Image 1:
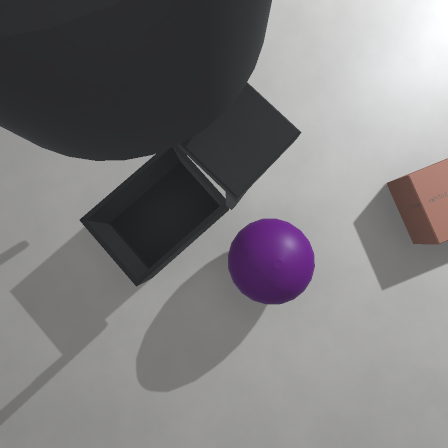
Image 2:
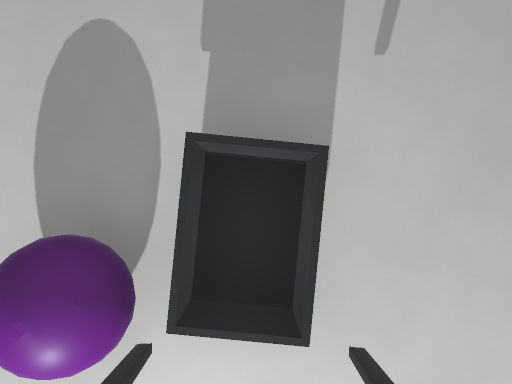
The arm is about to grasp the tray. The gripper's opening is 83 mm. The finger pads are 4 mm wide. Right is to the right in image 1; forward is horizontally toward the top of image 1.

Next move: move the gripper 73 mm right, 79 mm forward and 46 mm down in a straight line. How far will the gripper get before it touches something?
All the way
